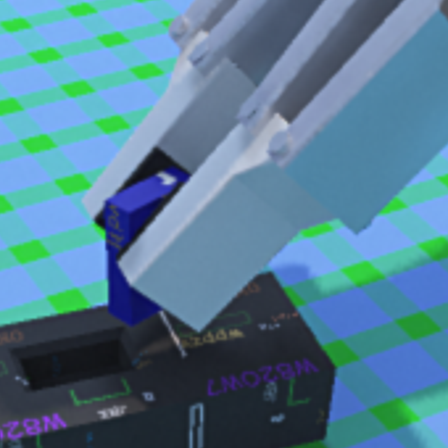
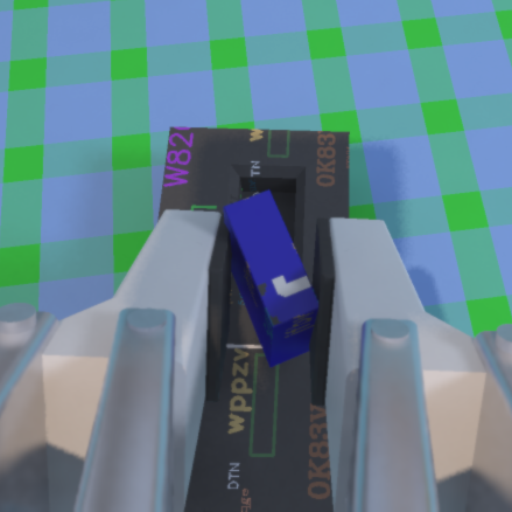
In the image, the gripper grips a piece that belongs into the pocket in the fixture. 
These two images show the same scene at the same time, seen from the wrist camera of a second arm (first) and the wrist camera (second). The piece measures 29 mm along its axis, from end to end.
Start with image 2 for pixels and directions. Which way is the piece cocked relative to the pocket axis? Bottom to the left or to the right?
left

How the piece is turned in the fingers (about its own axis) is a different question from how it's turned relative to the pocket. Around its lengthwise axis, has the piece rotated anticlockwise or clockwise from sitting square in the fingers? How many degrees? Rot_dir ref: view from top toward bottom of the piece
anticlockwise, 25°

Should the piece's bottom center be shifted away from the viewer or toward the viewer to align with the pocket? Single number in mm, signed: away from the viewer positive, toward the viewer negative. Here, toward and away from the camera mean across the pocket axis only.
19.6

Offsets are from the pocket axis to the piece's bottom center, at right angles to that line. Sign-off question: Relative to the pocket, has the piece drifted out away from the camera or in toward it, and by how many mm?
In toward the camera, 19.6 mm

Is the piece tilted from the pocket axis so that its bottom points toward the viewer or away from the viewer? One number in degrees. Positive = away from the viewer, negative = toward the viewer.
1

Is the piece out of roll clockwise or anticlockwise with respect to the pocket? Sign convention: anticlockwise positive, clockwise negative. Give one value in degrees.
25

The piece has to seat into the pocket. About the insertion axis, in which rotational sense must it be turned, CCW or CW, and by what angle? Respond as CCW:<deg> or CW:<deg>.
CW:25
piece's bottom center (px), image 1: (152, 302)
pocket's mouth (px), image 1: (76, 358)
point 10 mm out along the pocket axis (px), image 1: (74, 323)
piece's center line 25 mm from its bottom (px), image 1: (151, 205)
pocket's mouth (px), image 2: (264, 228)
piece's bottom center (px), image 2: (268, 307)
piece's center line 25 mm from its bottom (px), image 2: (270, 263)
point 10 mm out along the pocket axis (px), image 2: (262, 209)
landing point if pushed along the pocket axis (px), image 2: (270, 321)
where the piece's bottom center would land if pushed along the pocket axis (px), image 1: (152, 336)
